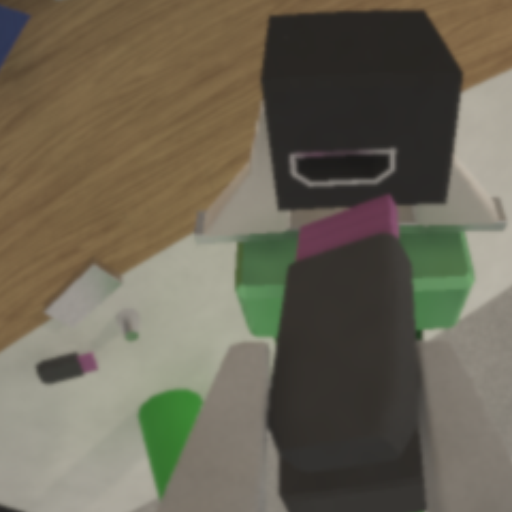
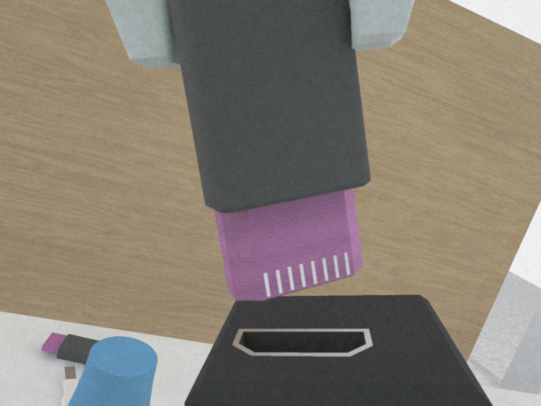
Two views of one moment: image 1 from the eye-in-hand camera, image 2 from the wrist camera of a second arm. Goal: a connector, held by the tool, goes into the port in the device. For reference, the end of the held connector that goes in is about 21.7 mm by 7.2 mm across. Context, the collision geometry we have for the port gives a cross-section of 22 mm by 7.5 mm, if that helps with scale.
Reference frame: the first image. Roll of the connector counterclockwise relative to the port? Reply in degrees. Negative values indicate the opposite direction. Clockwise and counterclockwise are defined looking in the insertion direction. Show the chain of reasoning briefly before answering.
Across its tip, its midline runs from (308, 236) to (396, 205)
Matched to the port, that would run from (301, 220) to (399, 222)
So it's rolled about 26° counterclockwise
Answer: 26
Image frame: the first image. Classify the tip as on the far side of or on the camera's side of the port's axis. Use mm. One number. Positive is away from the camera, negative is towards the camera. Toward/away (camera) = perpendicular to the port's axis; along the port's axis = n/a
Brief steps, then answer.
The first image: tip at (350, 221), port at (343, 167)
The second image: tip at (300, 282), port at (301, 341)
Let g be the gap along the axis, d the offset away from the first image's camera, and s the offset to the right in the first image
s ≈ 0.4 mm
In the first image it looks 11.9 mm out along the axis: 0.59 g + 0.81 d = 11.9
In the second image it looks 8.9 mm out along the axis: 0.88 g - 0.47 d = 8.9
Solving: g = 12.9 mm, d = 5.3 mm
Answer: 5.3
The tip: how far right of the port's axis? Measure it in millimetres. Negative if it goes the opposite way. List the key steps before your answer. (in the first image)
Tip at (350, 221), port at (343, 167)
Gap along the axis ≈ 12.8 mm
Pushed straight in, it lands at (346, 185)
Its miss has a component of 1.5 px right
Scale that way ≈ 4.24 px/mm
Offset = 1.5 / 4.24 = 0.4 mm
Answer: 0.4
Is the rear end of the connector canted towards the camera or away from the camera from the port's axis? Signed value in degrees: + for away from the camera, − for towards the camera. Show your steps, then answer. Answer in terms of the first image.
Tip at (350, 221)
50 mm back along its center line: (340, 429)
If it were straight, that would be at (370, 431)
The difference has a component of 3.2 px towards the camera
At about 2.63 px/mm, that's 3.2 / 2.63 = 1.2 mm
Its rear end leans asin(1.2 / 50) = 1° that way, so its tip points away from the camera
Answer: -1
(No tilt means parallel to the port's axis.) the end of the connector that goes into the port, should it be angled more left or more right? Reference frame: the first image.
left
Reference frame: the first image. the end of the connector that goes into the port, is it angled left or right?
right
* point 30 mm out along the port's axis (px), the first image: (353, 261)
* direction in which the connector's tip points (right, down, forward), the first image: [0.10, -0.76, 0.64]
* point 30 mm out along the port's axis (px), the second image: (292, 169)
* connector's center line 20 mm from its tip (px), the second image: (281, 155)
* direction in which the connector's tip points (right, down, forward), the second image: [0.15, 0.98, 0.14]
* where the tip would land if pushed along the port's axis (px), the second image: (304, 357)
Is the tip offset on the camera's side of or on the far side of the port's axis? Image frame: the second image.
camera's side
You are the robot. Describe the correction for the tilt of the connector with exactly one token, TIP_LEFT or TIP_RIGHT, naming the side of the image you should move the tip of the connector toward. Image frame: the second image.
TIP_LEFT
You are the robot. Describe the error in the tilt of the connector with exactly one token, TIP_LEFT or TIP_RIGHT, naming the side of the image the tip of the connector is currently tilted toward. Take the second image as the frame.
TIP_RIGHT
